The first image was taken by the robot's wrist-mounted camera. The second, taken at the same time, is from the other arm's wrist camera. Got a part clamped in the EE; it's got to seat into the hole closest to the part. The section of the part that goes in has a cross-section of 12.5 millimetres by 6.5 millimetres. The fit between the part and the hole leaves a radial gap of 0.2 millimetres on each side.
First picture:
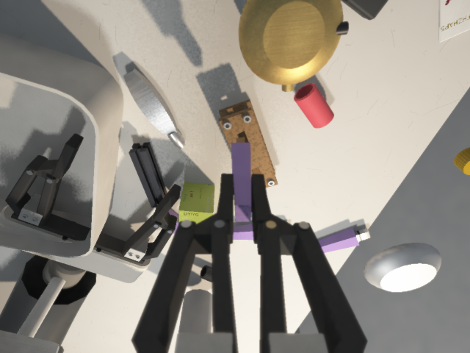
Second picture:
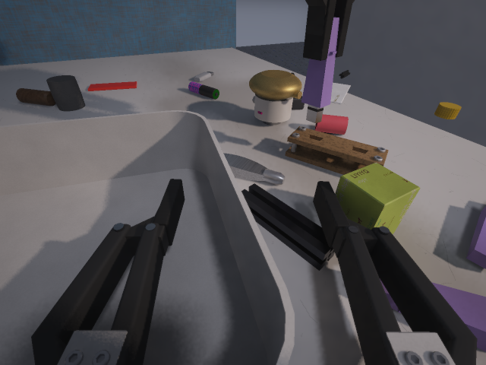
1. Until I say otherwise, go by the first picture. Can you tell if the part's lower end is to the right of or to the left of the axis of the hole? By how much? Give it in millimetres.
2.3 mm left
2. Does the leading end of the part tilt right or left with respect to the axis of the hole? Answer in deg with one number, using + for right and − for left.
0.8
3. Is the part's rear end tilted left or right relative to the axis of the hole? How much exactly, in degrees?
0.8° left
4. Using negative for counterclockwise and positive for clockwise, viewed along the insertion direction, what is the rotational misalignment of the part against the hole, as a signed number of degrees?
+19.4°
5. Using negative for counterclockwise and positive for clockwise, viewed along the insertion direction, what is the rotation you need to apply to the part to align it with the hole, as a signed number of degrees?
-19.4°
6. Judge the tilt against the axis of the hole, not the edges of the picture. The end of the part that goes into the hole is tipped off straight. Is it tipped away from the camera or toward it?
away
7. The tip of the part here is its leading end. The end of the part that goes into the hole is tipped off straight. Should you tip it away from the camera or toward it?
toward
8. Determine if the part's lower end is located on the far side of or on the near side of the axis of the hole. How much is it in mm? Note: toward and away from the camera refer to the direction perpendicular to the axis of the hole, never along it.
4.6 mm to the near side
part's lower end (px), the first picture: (240, 144)
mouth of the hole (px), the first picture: (242, 138)
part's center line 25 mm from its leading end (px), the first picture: (241, 162)
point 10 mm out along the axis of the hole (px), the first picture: (243, 145)
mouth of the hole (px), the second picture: (315, 137)
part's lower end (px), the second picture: (312, 120)
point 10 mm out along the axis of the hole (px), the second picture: (317, 127)
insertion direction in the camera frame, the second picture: [-0.02, 0.79, 0.61]
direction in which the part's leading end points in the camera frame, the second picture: [0.02, 0.81, 0.59]
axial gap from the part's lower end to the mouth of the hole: 15.3 mm
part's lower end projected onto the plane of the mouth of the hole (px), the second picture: (309, 136)
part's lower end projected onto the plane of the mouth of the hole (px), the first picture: (239, 133)
